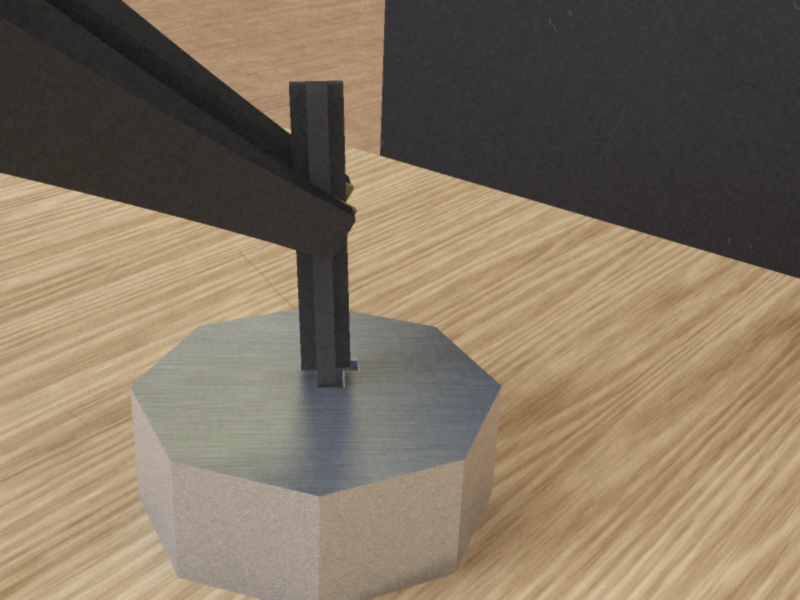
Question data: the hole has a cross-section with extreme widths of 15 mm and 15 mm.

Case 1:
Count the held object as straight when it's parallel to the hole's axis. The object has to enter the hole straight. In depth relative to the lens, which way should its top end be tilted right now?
Toward the lens
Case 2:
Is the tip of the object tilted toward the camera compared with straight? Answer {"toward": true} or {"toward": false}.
{"toward": true}
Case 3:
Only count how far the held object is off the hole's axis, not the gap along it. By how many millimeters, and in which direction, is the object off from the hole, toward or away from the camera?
3 mm toward the camera
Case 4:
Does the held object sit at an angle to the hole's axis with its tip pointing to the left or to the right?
Right
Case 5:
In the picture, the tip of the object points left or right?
right
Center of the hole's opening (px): [330, 372]
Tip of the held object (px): [326, 372]
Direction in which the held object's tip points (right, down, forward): [0.01, 0.92, 0.38]
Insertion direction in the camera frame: [-0.04, 0.90, 0.44]
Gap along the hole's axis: 2 mm
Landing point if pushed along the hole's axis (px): [326, 378]
